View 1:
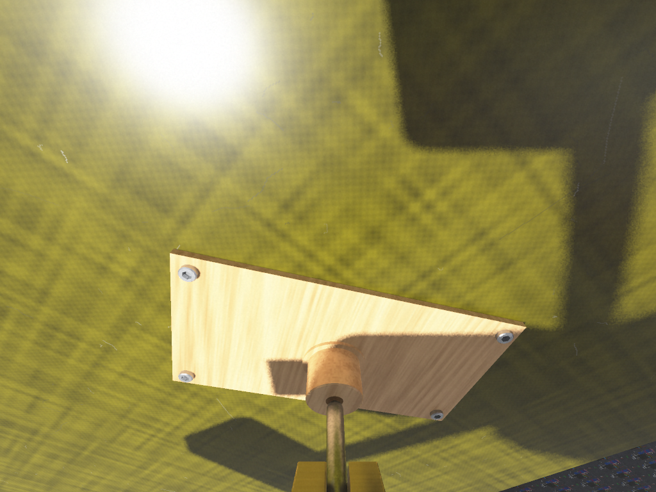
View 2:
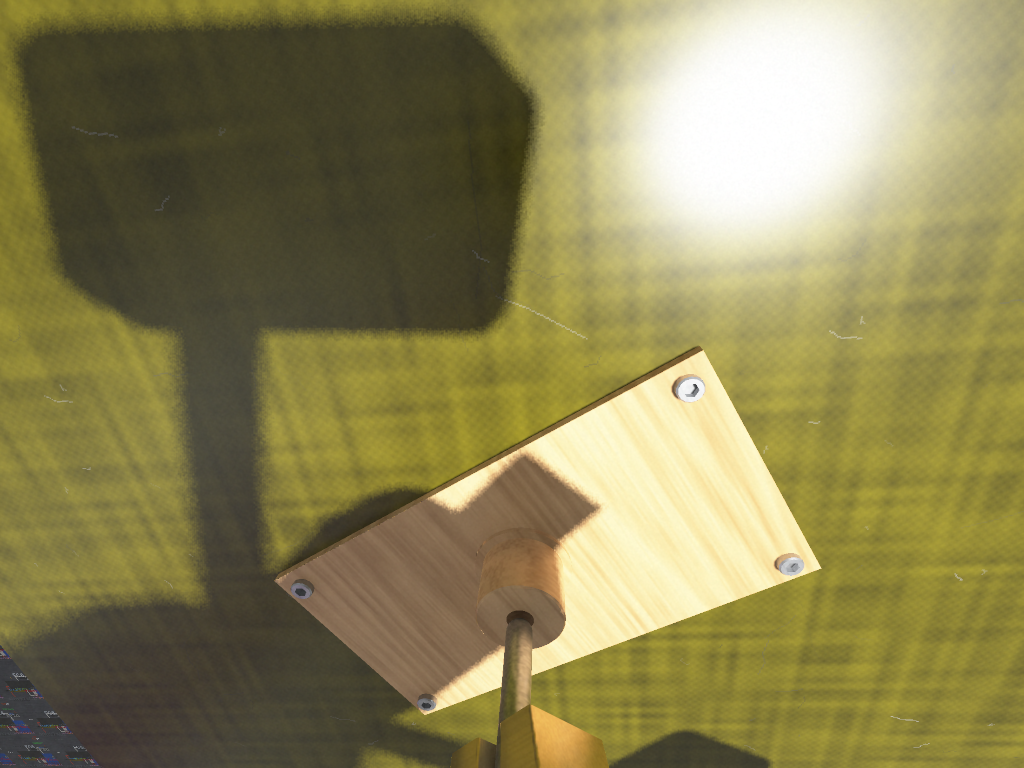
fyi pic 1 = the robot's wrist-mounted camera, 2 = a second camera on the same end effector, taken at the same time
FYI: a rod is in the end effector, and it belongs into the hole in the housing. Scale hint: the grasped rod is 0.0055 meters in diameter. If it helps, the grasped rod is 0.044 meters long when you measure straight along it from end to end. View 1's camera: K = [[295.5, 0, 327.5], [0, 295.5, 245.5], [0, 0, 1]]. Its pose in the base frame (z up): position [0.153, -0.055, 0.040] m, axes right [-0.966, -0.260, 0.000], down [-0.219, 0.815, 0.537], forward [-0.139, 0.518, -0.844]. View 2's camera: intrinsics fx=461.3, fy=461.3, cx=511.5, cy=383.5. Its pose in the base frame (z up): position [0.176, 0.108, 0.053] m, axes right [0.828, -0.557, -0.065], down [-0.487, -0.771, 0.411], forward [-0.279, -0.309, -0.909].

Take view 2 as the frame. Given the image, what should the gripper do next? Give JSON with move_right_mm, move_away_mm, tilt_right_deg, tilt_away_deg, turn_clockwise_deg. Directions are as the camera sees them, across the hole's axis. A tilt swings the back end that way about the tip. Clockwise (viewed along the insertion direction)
{"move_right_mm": 0.0, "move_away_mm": -0.1, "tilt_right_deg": 0, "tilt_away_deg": 0, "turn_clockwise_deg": 0}
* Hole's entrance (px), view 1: (334, 401)
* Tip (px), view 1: (334, 401)
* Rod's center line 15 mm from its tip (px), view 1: (336, 452)
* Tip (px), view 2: (519, 621)
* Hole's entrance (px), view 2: (520, 620)
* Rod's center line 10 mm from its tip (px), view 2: (517, 667)
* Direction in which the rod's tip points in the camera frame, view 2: [0.06, -0.42, 0.91]
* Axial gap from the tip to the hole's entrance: 0.2 mm
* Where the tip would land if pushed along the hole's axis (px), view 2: (520, 620)
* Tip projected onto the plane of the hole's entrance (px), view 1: (334, 401)
